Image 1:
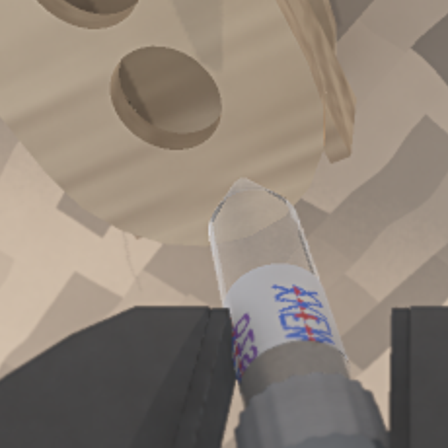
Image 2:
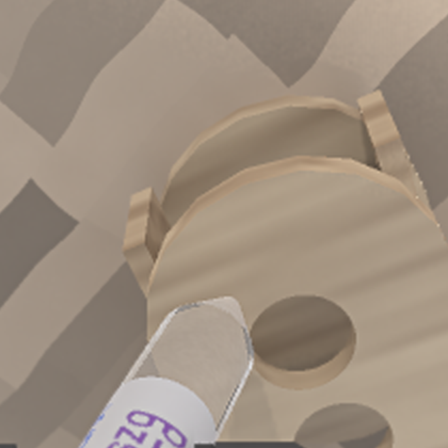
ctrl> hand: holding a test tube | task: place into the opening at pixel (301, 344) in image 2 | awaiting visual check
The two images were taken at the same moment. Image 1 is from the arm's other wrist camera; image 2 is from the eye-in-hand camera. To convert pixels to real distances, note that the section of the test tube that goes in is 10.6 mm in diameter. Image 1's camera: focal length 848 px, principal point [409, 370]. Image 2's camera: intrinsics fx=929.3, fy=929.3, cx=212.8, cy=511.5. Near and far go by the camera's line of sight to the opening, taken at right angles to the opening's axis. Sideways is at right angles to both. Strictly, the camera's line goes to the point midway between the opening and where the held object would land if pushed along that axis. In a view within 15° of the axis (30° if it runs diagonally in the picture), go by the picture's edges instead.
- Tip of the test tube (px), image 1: [243, 187]
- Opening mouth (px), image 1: [166, 100]
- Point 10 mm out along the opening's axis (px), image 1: [148, 140]
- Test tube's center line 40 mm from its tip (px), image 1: [303, 410]
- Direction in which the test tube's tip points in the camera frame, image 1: [-0.27, -0.66, 0.70]
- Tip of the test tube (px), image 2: [228, 307]
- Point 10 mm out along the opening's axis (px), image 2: [307, 388]
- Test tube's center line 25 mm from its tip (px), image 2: [159, 430]
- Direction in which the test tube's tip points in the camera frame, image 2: [0.27, -0.63, 0.73]
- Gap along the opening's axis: 6.2 mm
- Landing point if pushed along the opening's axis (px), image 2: [228, 281]
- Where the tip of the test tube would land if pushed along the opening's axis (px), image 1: [250, 162]
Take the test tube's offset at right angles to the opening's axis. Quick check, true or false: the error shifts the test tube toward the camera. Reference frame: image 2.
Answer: True
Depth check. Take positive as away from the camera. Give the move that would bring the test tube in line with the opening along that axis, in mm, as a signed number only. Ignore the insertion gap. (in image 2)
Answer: +9.5
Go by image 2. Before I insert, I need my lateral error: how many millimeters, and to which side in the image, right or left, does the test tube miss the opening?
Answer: 8.2 mm, left
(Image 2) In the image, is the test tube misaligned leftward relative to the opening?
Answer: Yes
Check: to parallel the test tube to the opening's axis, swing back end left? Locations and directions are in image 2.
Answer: No
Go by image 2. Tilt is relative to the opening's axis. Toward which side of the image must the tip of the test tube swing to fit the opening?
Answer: Left
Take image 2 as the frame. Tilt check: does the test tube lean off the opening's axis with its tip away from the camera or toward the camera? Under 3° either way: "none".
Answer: none
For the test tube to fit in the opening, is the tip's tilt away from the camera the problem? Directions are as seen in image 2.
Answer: Yes
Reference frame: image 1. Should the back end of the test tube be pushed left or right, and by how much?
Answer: Left, 14°
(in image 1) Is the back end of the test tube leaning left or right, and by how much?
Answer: Right, 14°
